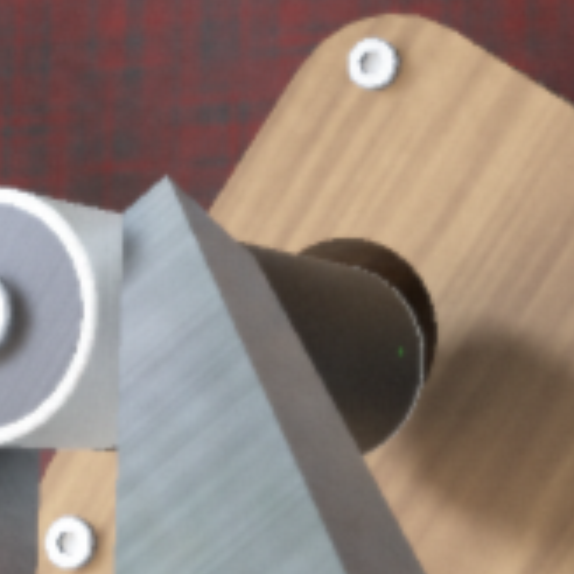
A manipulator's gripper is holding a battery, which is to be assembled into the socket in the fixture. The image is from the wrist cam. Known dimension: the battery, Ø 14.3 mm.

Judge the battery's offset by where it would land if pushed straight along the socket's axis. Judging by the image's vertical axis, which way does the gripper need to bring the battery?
Up

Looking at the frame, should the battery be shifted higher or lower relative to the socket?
Higher

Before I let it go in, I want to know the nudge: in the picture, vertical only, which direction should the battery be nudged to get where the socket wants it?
Up

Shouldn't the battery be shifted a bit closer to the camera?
No

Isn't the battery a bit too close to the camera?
Yes

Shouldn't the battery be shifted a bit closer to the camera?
No

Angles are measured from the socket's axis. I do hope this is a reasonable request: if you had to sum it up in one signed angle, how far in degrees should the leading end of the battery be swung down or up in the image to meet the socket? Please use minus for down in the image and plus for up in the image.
-2°

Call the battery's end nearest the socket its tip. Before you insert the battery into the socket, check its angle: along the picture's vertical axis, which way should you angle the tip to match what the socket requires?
Down

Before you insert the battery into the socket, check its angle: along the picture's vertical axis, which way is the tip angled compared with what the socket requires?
Up
